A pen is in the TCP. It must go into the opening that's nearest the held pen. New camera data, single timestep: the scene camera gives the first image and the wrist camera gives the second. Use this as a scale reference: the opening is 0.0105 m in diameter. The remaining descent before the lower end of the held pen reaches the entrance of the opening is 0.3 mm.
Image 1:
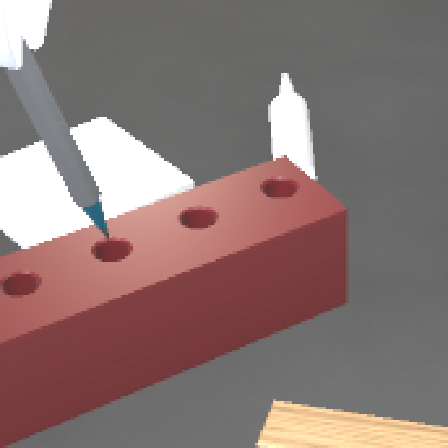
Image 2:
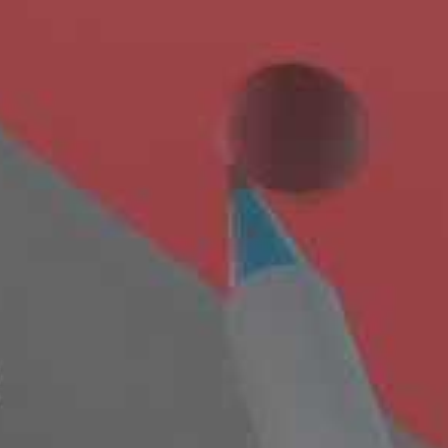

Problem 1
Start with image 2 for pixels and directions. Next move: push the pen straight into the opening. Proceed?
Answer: Not yet. Tilt the pen's rear end 14° left and 9° closer to the camera, pivoting on its leading end. Shift the pen 4.2 mm right and 3.3 mm closer to the camera. Then push it straight in.
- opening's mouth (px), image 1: (111, 249)
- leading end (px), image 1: (108, 238)
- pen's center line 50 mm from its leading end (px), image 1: (45, 114)
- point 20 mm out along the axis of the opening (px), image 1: (105, 193)
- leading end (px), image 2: (233, 168)
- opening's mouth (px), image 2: (292, 133)
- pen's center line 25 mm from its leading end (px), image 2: (303, 379)
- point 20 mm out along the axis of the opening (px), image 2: (285, 251)
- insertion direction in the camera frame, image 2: [-0.07, -0.59, 0.80]
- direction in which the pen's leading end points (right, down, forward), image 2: [-0.28, -0.71, 0.64]
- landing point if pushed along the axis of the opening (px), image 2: (233, 167)
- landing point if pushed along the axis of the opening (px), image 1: (108, 239)

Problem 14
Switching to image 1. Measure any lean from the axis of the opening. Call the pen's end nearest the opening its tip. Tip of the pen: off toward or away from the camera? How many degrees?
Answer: Away, 8°

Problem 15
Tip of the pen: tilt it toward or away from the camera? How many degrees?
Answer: Toward, 8°
